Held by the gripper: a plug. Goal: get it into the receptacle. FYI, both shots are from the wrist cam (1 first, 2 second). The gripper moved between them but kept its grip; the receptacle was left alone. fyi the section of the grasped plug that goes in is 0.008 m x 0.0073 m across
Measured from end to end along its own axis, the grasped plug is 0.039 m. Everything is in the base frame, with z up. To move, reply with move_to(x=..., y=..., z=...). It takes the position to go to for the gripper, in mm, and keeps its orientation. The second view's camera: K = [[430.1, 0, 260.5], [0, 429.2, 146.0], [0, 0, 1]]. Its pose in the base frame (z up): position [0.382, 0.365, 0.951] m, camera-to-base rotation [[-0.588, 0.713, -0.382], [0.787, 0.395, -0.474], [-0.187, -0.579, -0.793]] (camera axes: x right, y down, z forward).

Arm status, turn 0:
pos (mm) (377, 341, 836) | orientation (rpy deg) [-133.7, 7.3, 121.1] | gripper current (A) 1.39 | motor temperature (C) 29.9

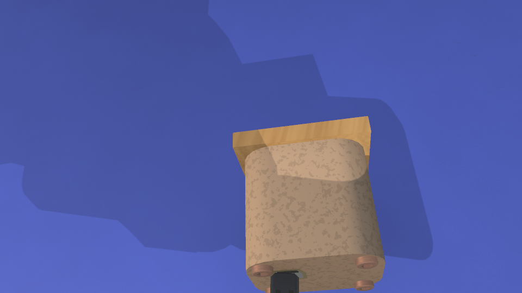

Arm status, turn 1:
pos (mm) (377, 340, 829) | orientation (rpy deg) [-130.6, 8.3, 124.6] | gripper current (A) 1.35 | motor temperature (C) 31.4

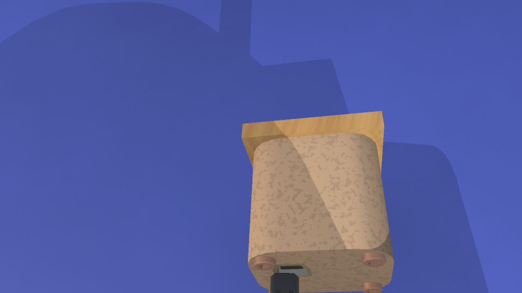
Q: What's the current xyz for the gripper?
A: (377, 340, 829)
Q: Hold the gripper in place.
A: move_to(x=377, y=340, z=829)
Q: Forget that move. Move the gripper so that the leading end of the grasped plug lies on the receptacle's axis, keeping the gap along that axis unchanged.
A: move_to(x=376, y=342, z=829)
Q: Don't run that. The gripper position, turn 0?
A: (377, 341, 836)
